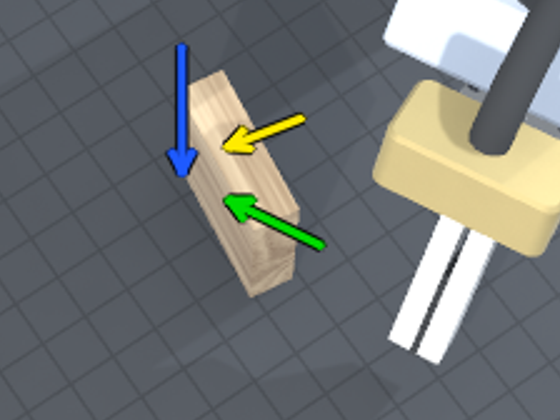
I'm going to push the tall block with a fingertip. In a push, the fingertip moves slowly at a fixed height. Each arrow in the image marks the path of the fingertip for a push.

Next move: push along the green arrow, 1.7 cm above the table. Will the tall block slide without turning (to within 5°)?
No
